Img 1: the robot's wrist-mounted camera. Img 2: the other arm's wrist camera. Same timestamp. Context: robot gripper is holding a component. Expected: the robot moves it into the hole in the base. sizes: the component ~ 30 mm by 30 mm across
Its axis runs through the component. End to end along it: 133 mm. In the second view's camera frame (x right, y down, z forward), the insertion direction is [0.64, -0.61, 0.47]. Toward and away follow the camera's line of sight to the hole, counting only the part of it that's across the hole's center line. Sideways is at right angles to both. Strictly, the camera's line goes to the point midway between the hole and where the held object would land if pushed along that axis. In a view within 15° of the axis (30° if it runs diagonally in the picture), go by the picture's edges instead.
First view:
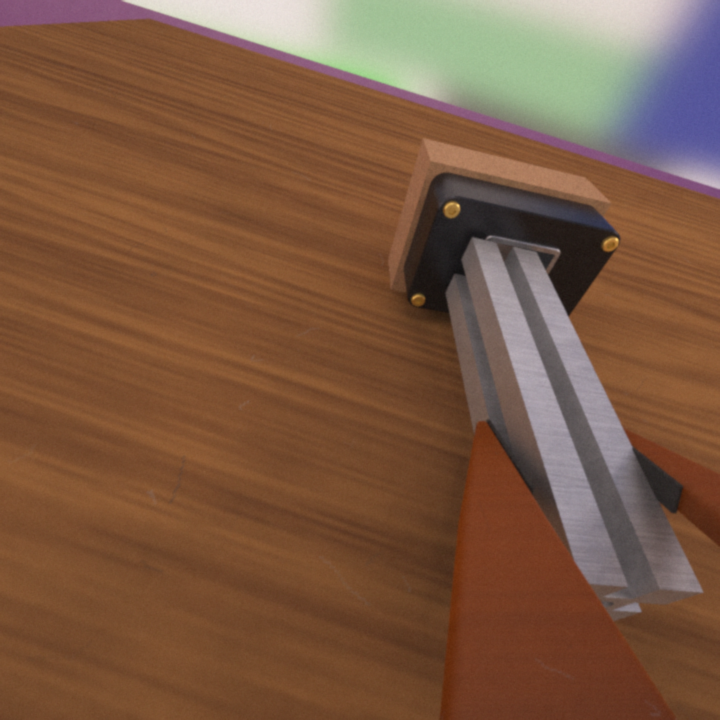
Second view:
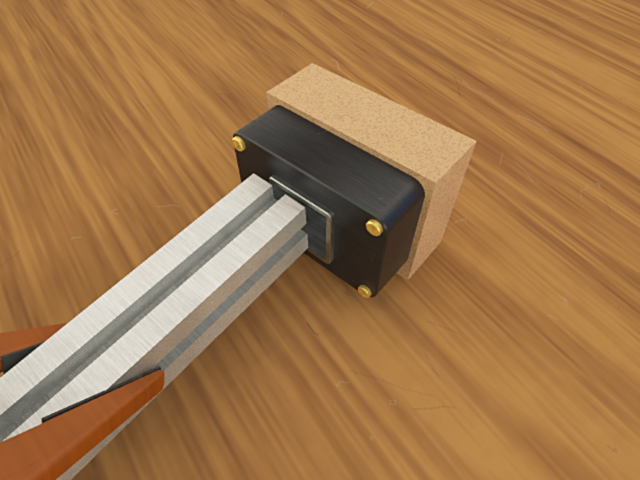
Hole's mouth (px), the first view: (507, 277)
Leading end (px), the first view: (489, 273)
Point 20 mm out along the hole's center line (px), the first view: (519, 303)
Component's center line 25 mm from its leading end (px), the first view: (500, 309)
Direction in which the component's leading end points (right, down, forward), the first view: [0.00, -0.74, 0.67]
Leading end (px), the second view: (281, 211)
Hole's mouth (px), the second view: (299, 222)
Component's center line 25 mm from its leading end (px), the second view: (242, 247)
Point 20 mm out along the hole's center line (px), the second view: (268, 250)
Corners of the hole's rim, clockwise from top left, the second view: (272, 182), (326, 217), (325, 260), (277, 227)
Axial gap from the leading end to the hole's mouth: 1.0 mm
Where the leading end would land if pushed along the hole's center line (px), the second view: (283, 210)
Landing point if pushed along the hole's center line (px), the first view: (488, 272)
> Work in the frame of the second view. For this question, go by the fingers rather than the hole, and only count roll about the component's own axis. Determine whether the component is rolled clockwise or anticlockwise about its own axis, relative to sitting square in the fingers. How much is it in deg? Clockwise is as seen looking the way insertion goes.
Clockwise, 13.6 degrees
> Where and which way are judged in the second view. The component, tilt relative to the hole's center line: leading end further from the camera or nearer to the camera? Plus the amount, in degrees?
Nearer, 2.8 degrees
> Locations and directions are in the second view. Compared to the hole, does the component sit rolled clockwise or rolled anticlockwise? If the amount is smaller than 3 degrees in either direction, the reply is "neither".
neither
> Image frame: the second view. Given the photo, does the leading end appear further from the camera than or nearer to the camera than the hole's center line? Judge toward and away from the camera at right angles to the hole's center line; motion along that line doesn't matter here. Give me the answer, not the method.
Further
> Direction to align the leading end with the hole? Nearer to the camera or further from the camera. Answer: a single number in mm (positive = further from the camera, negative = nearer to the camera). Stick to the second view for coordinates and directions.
-4.4
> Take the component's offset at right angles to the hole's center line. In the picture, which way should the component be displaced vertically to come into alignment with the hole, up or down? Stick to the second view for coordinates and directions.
Down
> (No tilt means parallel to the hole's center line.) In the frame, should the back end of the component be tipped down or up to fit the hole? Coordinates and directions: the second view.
up
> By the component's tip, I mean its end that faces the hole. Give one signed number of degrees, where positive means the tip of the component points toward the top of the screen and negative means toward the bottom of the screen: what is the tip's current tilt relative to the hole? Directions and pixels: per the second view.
1.7
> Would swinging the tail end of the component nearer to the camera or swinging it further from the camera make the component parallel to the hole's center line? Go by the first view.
Nearer
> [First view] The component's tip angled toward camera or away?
toward
